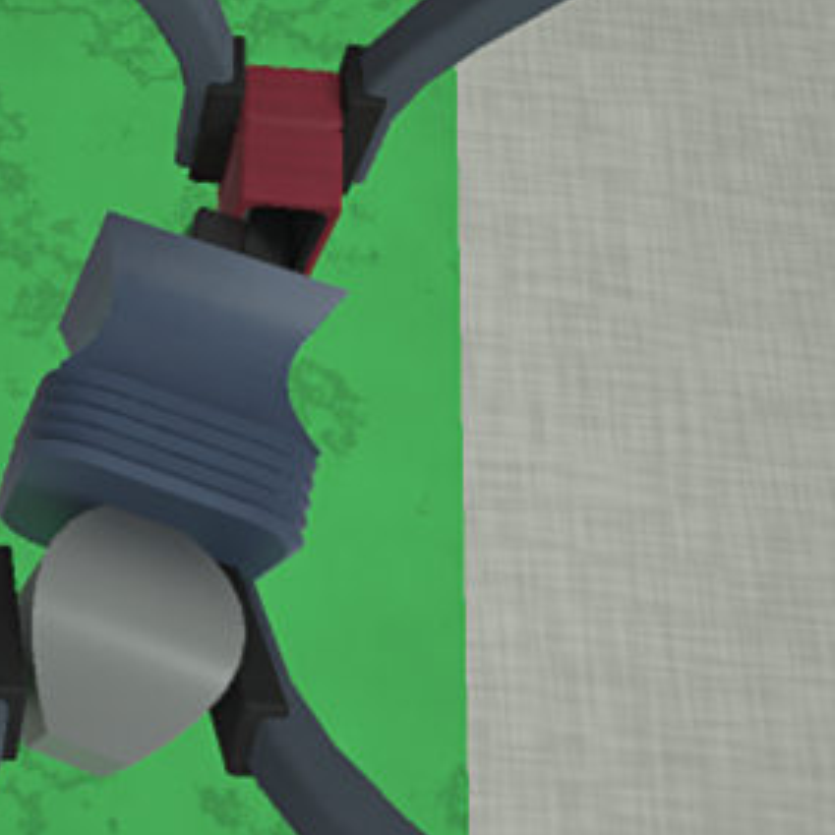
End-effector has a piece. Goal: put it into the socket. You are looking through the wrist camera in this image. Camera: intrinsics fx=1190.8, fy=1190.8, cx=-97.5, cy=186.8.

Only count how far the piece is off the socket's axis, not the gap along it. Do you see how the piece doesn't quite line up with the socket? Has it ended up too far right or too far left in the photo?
It's ended up too far left.
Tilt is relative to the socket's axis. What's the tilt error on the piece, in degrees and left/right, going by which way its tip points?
9° right
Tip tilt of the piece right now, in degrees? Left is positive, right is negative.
-9°
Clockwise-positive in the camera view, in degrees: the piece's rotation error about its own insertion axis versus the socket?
8°
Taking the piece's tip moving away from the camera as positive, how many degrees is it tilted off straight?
6°
